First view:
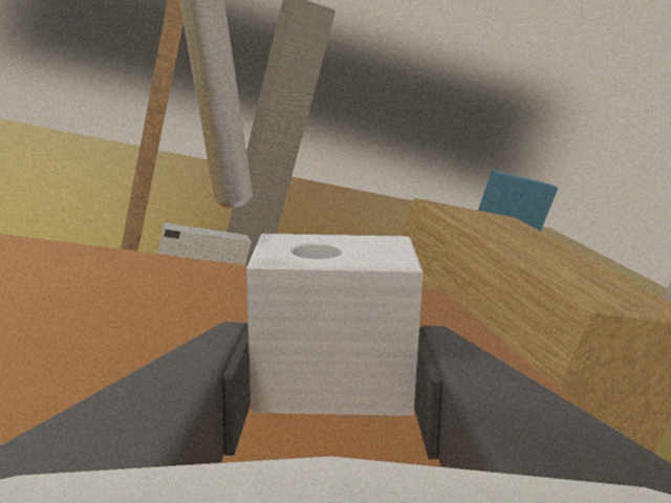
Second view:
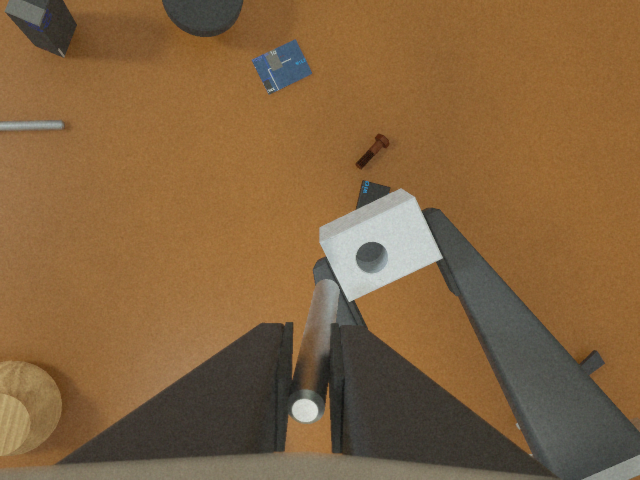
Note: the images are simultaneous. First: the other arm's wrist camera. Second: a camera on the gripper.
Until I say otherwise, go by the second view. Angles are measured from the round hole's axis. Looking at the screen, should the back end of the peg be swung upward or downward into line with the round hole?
upward
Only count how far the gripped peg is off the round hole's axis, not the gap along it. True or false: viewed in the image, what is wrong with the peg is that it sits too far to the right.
False
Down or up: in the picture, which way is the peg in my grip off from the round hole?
down
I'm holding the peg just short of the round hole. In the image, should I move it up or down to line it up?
up
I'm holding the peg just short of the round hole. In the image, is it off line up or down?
down
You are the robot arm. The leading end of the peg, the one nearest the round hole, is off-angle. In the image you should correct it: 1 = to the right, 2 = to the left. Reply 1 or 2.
2
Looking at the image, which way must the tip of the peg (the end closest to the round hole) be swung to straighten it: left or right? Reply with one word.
left
